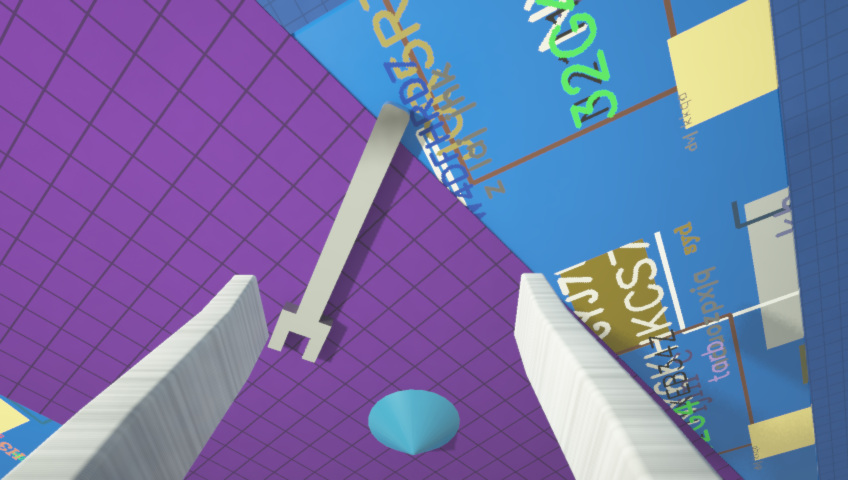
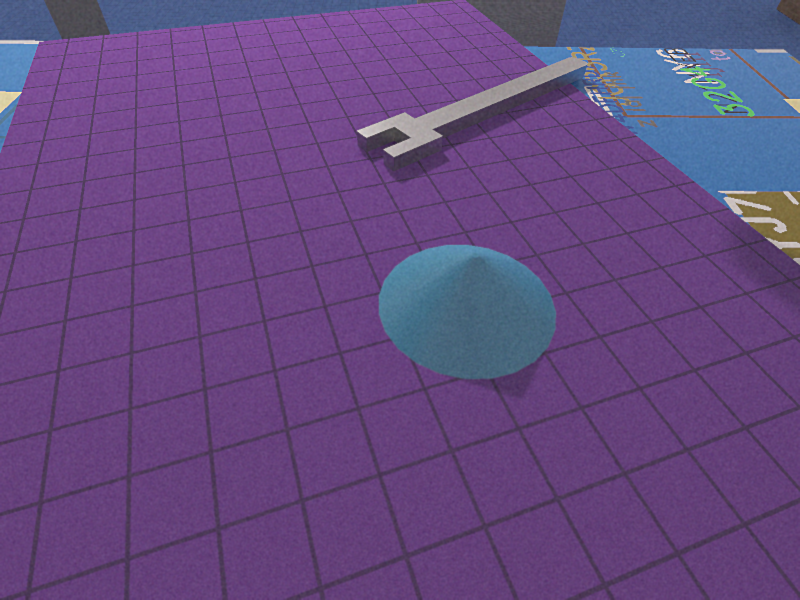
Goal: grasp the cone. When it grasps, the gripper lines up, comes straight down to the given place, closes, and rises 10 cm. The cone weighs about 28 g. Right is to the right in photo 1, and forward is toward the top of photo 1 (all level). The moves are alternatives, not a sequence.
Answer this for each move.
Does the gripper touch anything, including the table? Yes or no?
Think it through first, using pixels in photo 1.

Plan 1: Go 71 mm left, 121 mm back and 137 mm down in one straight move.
Path of the gripper's tip: (390, 307) to (311, 329)
Height above the table: 107 mm to -30 mm
After 154 mm, a finger hits the table at (383, 341).
Answer: Yes

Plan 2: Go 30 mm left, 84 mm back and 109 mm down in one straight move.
Path of the gripper's tip: (390, 307) to (358, 312)
Height above the table: 107 mm to -2 mm
After 128 mm, a finger hits the wrench at (286, 327).
Answer: Yes
